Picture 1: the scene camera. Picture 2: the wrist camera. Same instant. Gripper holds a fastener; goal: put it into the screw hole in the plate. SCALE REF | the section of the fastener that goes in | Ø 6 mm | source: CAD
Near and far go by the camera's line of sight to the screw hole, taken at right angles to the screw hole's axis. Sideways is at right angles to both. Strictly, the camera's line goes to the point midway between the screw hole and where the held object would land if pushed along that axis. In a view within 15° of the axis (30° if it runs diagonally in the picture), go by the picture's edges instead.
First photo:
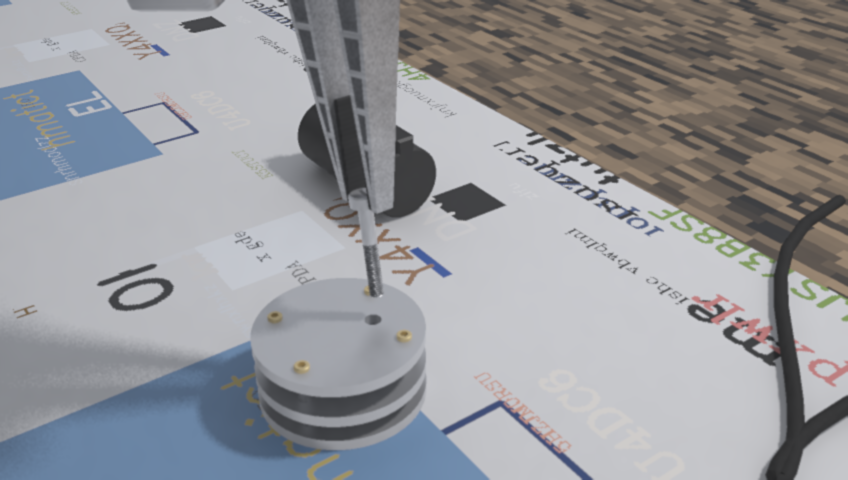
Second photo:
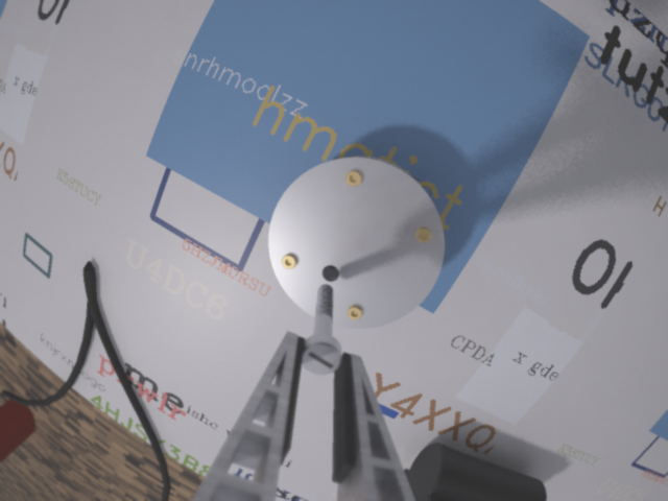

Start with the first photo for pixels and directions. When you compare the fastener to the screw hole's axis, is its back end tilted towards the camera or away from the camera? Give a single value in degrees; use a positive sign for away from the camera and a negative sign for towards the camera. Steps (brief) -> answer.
If it were straight, the fastener would be seen about 54° from end-on
It's seen about 62° from end-on
Its back end leans 62 - 54 = 8° away from the camera, so its tip points towards the camera
Answer: 8

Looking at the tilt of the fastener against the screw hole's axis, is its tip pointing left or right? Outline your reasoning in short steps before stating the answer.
Tip at (376,294)
30 mm back along its center line: (367,225)
If it were straight, that would be at (373,230)
The difference has a component of 6.0 px left
At about 2.64 px/mm, that's 6.0 / 2.64 = 2.3 mm
Its back end leans asin(2.3 / 30) = 4° that way, so its tip points right
Answer: Right

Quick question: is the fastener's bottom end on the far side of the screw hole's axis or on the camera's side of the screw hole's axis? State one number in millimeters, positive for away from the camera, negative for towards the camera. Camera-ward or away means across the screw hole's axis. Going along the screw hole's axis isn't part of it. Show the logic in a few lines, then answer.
The first photo: tip at (376,294), screw hole at (372,319)
The second photo: tip at (325,290), screw hole at (330,273)
Let g be the gap along the axis, d the offset away from the first photo's camera, and s the offset to the right in the first photo
s ≈ 2.0 mm
In the first photo it looks 9.8 mm out along the axis: 0.79 g + 0.61 d = 9.8
In the second photo it looks 1.2 mm across the axis (right is positive): 0.83 d - 0.55 s = 1.2
Solving: g = 10.3 mm, d = 2.8 mm
Answer: 2.8

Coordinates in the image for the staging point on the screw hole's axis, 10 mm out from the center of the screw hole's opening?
(371,299)

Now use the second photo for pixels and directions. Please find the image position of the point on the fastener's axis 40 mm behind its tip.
(321,353)

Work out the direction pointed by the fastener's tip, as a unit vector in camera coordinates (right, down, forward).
[0.01, -0.35, 0.94]

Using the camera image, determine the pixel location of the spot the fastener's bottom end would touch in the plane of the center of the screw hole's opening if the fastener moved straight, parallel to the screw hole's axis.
(329,281)

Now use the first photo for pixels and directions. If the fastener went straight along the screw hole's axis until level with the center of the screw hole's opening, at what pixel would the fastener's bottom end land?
(377,315)
